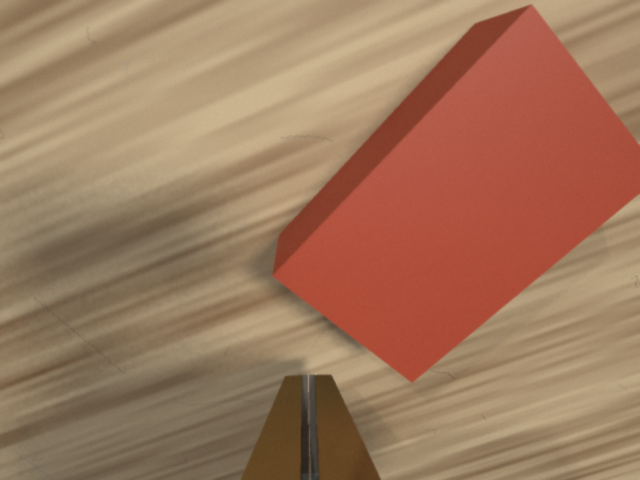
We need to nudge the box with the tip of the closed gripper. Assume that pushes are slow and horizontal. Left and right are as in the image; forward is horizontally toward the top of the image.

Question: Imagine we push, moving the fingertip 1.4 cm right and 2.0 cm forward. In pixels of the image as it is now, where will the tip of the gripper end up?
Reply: (373, 305)

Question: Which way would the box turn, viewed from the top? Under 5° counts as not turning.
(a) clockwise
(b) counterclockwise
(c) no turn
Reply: c
